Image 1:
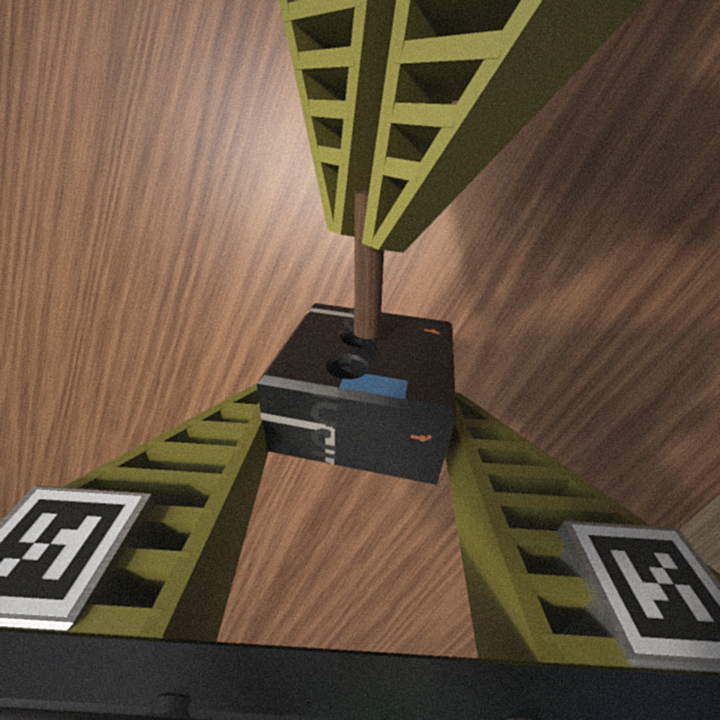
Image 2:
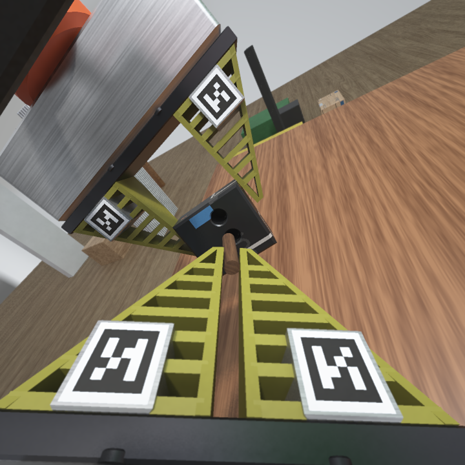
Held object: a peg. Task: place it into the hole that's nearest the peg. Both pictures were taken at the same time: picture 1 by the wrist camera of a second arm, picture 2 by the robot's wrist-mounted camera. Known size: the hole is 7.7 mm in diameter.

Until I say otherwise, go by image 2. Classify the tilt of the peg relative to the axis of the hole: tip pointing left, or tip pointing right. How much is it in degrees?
left, 3.7°
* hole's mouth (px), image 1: (359, 337)
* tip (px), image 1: (367, 332)
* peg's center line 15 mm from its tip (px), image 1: (369, 266)
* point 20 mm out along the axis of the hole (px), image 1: (364, 251)
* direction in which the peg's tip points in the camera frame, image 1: [-0.01, 0.85, 0.53]
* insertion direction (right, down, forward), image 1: [-0.06, 0.82, 0.57]
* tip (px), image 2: (228, 238)
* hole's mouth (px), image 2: (233, 236)
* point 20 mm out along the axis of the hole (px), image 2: (233, 254)
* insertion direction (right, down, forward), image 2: [0.00, -0.34, 0.94]
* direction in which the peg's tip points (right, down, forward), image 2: [-0.06, -0.34, 0.94]
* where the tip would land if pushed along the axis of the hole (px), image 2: (228, 237)
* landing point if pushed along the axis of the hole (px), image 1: (366, 340)

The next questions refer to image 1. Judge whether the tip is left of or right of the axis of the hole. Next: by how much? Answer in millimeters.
right, 1.8 mm

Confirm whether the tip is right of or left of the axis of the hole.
right
